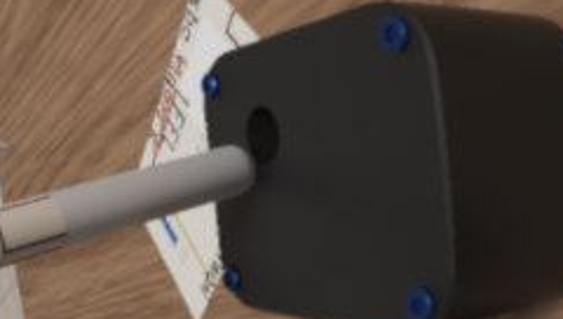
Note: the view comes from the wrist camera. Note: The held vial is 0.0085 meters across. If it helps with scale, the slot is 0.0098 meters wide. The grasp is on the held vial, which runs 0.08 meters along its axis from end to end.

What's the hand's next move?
Tilt the held vial's tail end 7° toward the top of the picture and 8° further from the camera, pivoting on its tip. Move the held vial 0.50 cm toward the top of the picture and 0.47 cm nearer to the camera. Then guide it straight in.

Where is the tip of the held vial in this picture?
x=248, y=165

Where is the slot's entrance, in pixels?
x=262, y=135

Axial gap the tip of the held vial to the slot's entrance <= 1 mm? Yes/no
yes

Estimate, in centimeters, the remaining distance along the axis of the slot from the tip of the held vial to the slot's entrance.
0.03 cm

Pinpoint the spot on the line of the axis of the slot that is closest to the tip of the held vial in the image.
x=261, y=135

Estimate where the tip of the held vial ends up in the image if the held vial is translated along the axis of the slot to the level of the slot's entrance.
x=250, y=165

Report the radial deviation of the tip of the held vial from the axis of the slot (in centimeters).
0.69 cm
